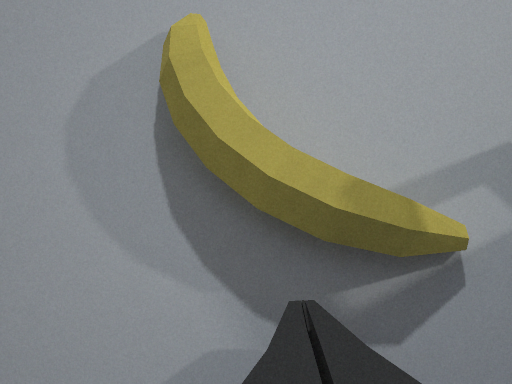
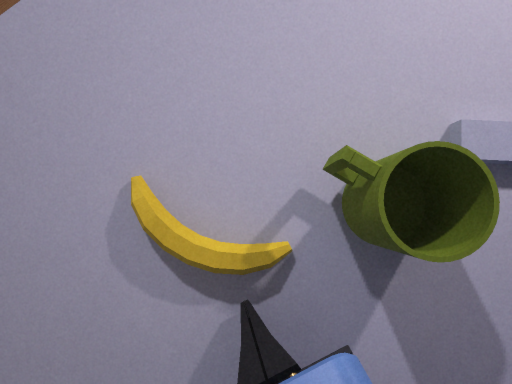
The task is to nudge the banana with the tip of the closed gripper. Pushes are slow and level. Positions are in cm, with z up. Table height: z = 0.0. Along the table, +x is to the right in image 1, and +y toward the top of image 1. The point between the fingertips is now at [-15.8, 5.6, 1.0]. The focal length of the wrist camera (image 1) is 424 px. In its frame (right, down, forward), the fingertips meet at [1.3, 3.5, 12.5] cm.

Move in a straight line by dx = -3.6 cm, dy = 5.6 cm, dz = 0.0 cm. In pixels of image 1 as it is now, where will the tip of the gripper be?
[194, 158]

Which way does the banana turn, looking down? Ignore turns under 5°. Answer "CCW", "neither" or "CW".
neither

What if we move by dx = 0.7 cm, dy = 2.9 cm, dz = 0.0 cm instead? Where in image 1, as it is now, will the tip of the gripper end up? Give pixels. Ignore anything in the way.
[318, 221]
